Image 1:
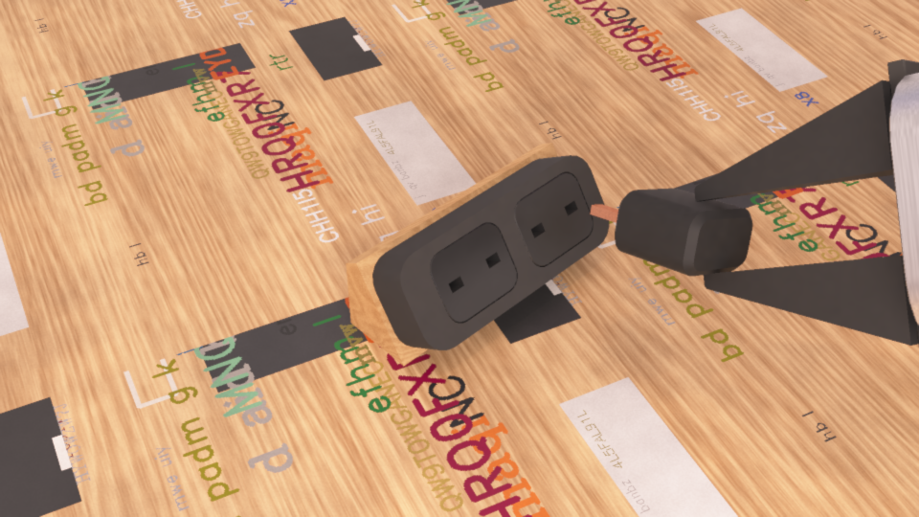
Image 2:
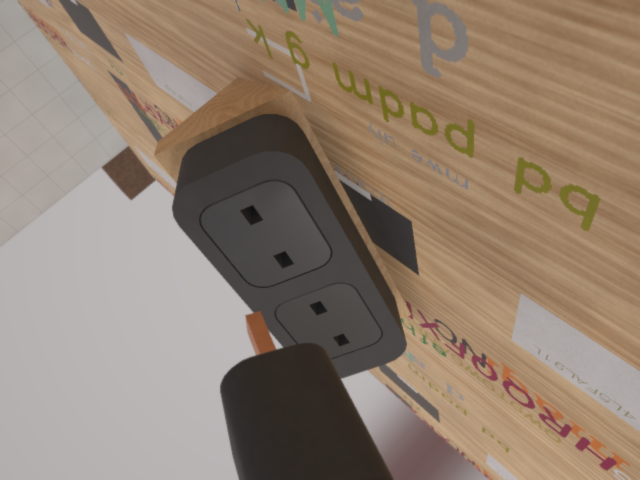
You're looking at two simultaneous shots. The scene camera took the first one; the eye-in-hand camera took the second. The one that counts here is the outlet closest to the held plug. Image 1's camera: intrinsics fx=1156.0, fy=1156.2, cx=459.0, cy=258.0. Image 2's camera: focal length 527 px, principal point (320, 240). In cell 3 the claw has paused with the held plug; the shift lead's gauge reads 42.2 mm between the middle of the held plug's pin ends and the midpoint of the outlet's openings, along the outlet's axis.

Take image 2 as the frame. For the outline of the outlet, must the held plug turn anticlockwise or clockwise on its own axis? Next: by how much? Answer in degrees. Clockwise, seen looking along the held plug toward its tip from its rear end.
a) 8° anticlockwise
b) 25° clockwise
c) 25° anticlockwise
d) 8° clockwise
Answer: c
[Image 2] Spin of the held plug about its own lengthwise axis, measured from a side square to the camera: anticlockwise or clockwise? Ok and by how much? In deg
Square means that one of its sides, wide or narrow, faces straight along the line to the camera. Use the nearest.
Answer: clockwise, 10°
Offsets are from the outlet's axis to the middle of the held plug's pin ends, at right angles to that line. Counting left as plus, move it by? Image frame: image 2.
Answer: -3.5 mm
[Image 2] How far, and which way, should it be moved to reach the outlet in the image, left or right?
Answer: 3.5 mm right
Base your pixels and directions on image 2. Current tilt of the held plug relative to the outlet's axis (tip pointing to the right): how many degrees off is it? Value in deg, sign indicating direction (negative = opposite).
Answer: -16
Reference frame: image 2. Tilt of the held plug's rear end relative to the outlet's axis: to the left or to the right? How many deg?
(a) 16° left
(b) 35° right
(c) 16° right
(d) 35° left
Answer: c
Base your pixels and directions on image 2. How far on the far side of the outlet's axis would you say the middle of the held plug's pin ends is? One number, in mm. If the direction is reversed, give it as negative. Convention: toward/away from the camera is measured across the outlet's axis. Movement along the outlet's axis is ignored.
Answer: 3.5
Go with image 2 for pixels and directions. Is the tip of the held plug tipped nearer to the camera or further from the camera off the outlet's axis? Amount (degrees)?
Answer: further, 7°
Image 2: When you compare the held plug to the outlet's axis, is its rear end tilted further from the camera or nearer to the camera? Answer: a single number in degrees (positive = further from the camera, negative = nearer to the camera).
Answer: -7
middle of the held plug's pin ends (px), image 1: (612, 207)
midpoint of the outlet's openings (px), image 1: (554, 219)
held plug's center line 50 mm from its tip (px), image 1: (708, 238)
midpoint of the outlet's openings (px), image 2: (268, 238)
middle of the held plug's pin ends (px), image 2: (256, 350)
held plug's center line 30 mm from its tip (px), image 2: (291, 442)
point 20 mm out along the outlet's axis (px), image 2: (269, 282)
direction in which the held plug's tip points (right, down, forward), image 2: [-0.36, -0.53, 0.77]
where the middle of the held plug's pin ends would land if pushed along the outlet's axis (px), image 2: (257, 246)
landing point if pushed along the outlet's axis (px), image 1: (548, 211)
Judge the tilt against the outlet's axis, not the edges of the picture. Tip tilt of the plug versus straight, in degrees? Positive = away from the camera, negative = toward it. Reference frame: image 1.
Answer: -6°
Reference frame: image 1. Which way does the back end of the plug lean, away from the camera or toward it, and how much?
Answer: Away from the camera, 6 degrees.
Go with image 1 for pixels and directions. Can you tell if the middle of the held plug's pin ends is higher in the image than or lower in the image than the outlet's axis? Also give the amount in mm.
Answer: higher, 3.8 mm
